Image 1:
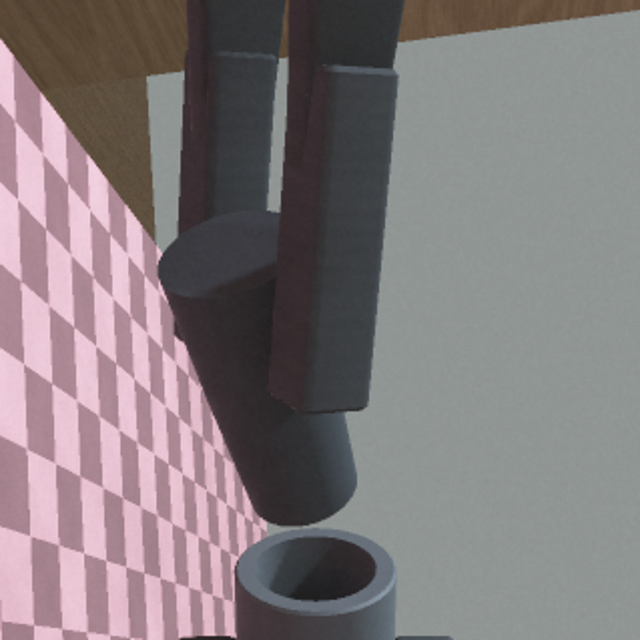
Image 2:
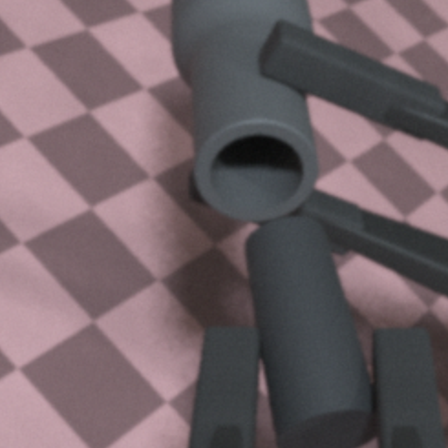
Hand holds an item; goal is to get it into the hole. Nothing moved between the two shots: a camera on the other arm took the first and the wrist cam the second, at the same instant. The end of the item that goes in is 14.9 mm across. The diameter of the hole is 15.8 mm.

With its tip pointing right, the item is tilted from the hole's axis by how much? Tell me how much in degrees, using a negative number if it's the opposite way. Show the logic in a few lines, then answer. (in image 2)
Tip at [284, 240]
30 mm back along its center line: [324, 408]
If it were straight, that would be at [301, 373]
The difference has a component of 19.4 px right
At about 7.0 px/mm, that's 19.4 / 7.0 = 2.8 mm
Its rear end leans asin(2.8 / 30) = 5° that way, so its tip points left
Answer: -5

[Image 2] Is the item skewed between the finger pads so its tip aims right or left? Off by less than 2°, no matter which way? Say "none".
Left

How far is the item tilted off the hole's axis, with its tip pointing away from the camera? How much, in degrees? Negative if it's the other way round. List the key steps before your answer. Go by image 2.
Tip at [284, 240]
30 mm back along its center line: [324, 408]
If it were straight, that would be at [301, 373]
The difference has a component of 46.7 px farther from the camera
At about 4.94 px/mm, that's 46.7 / 4.94 = 9.5 mm
Its rear end leans asin(9.5 / 30) = 18° that way, so its tip points closer to the camera
Answer: -18

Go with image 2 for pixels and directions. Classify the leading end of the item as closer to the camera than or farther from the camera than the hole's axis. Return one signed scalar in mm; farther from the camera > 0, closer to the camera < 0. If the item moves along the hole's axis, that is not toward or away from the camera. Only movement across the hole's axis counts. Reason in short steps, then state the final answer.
Image 2: tip at [284, 240], hole at [256, 173]
Image 1: tip at [303, 487], hole at [315, 567]
Let g be the gap along the axis, d the offset away from image 2's camera, and s the offset to the right in image 2
s ≈ 3.2 mm
In image 2 it looks 11.3 mm out along the axis: 0.58 g + 0.82 d - 0.01 s = 11.3
In image 1 it looks 9.7 mm out along the axis: 0.85 g - 0.29 d - 0.45 s = 9.7
Solving: g = 14.4 mm, d = 3.7 mm
Answer: 3.7

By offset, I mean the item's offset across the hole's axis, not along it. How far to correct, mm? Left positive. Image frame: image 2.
3.2 mm

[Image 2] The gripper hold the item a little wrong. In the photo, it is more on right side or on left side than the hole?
Right side
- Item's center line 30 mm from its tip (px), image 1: [240, 286]
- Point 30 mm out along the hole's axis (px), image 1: [315, 352]
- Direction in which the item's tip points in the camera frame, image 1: [0.22, 0.73, 0.65]
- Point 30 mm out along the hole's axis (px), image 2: [269, 289]
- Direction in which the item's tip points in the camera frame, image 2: [-0.19, -0.79, 0.58]
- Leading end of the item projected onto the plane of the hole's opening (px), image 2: [277, 188]
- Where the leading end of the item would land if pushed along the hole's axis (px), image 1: [304, 587]

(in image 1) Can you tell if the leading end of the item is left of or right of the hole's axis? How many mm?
Left, 1.4 mm
